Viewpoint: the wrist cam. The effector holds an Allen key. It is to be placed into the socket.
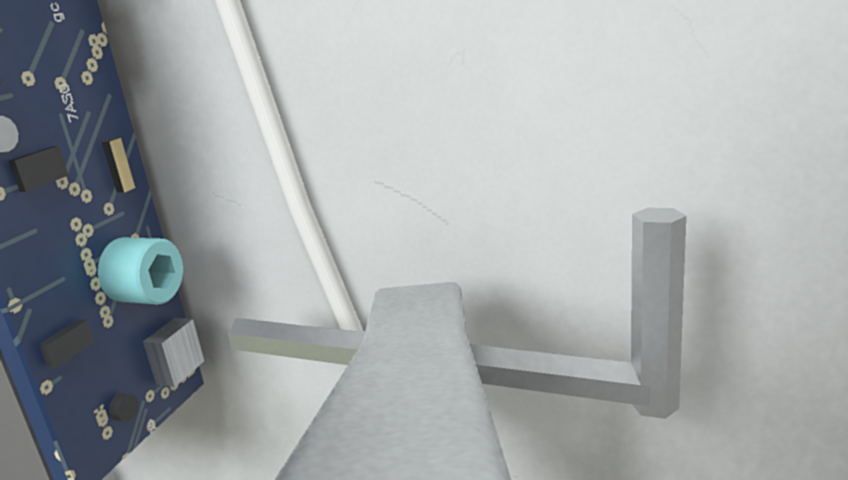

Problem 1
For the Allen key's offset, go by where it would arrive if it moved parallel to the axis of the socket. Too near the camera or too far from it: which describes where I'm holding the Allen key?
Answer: Too far from it.
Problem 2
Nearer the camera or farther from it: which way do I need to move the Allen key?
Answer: Nearer the camera.
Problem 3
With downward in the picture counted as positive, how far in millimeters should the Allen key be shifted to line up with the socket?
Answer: -9.2 mm
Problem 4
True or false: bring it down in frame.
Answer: False
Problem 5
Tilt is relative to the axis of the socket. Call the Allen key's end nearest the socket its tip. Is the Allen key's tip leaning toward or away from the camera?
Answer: It's leaning away from the camera.
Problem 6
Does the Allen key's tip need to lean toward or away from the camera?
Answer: It needs to lean toward the camera.
